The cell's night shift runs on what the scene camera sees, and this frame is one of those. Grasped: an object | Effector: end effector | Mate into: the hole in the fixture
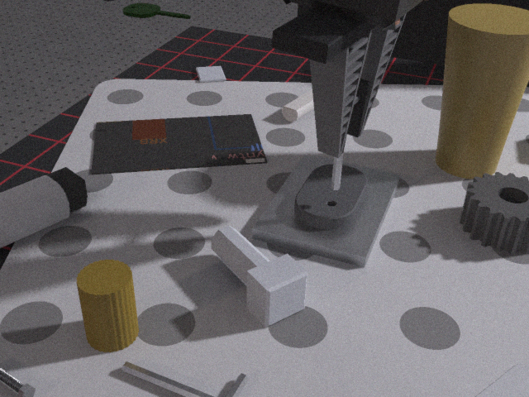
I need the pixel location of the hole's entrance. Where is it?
x=331, y=203

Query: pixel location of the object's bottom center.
x=335, y=188

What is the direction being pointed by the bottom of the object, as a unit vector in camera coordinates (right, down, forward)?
[-0.02, 0.83, 0.55]

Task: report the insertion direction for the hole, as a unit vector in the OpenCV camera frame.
[-0.02, 0.83, 0.55]

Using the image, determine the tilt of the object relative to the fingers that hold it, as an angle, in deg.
4°

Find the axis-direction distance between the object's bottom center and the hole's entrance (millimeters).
7.7 mm

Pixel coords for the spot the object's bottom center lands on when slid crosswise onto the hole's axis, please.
x=332, y=188

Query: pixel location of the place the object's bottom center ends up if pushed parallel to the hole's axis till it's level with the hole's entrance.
x=333, y=203

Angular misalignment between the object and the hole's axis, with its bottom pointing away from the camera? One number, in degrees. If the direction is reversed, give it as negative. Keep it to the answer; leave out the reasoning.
0

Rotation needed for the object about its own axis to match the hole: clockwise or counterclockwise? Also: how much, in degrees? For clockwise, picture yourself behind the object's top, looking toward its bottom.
Can't tell exactly from this view: probably between 2° counterclockwise and 51° counterclockwise. A closer look or another angle would help.

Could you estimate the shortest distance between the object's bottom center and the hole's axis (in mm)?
1.1 mm
